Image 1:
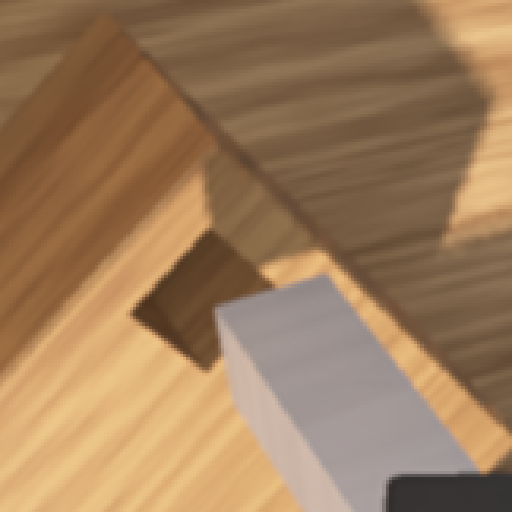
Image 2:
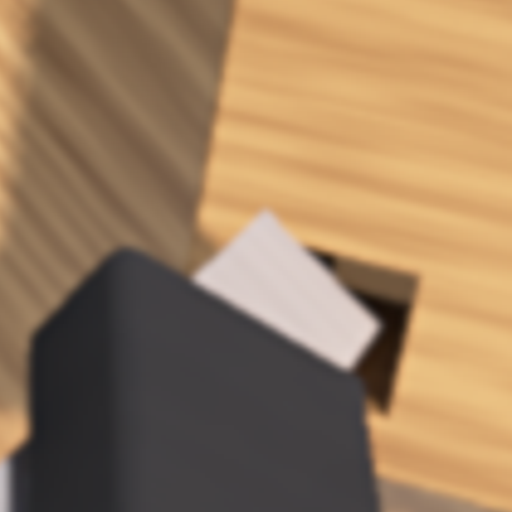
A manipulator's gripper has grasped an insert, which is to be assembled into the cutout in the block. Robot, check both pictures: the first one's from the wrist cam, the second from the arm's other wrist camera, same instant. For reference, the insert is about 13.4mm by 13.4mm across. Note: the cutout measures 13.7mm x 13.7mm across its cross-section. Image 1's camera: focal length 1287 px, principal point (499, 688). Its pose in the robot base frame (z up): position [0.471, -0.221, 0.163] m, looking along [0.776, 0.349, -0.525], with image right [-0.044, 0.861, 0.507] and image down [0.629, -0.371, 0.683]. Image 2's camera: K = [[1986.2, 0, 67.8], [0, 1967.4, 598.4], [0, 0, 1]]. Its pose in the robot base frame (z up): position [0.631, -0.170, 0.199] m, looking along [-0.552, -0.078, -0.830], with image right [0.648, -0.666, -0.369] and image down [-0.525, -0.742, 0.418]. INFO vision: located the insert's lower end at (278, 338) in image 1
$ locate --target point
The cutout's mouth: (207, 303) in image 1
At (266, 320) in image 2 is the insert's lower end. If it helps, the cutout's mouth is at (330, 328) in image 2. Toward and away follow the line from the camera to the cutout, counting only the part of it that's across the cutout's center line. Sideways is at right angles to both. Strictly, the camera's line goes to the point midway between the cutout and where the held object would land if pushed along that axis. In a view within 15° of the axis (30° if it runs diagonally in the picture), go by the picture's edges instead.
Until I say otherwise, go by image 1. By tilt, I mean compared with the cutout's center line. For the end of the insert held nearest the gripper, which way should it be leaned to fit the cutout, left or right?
right

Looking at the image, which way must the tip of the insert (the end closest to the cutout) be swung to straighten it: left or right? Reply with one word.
left

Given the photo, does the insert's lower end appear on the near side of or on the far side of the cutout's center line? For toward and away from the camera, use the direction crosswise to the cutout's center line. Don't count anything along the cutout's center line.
Far side

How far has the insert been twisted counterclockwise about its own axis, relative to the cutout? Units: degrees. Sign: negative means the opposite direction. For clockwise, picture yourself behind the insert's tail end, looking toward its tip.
-34

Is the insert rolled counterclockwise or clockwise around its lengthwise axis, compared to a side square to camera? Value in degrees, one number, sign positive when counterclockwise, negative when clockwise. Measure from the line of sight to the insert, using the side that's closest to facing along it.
-22

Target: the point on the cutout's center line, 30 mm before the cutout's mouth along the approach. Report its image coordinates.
(318, 453)

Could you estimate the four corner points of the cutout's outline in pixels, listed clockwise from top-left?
(209, 225), (283, 292), (206, 373), (127, 314)

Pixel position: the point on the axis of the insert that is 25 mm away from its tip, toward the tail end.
(375, 475)

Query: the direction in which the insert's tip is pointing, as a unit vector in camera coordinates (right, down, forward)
[-0.49, -0.71, 0.50]

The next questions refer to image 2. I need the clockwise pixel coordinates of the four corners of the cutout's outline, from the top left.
(270, 236), (422, 274), (388, 418), (243, 378)

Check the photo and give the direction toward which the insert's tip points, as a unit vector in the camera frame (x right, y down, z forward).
[0.33, -0.41, 0.85]

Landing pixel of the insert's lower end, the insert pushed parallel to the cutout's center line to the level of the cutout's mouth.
(298, 287)

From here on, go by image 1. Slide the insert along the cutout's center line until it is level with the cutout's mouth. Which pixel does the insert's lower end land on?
(244, 294)
